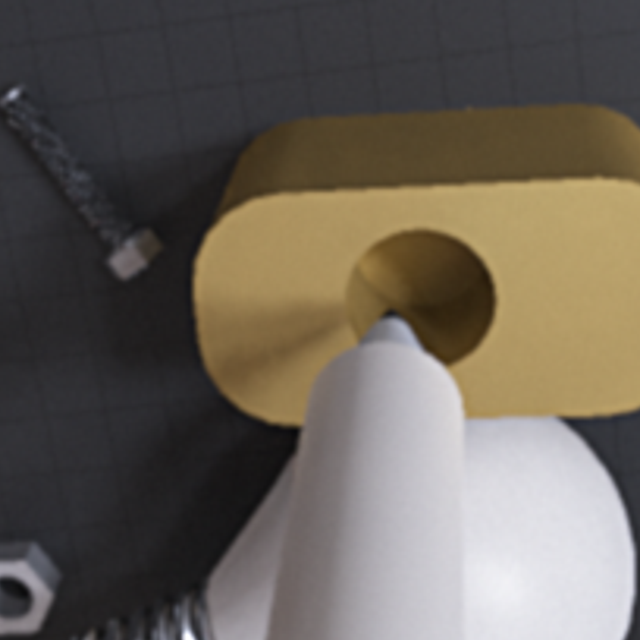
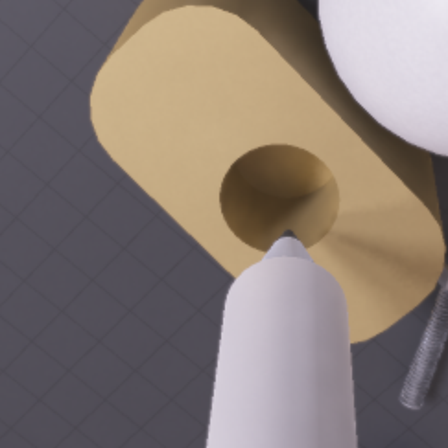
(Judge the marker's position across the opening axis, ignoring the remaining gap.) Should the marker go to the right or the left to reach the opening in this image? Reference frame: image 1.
The right
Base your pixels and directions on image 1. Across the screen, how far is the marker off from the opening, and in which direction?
4 mm to the left
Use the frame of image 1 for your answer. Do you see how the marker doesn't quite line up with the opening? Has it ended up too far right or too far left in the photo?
It's ended up too far left.
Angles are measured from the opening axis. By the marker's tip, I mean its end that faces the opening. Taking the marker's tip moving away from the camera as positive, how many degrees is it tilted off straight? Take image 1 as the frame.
-2.2°
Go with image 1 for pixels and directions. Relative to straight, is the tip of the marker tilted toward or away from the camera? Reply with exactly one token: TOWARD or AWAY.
TOWARD
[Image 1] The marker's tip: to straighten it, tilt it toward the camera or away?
Away, by 2.2°.
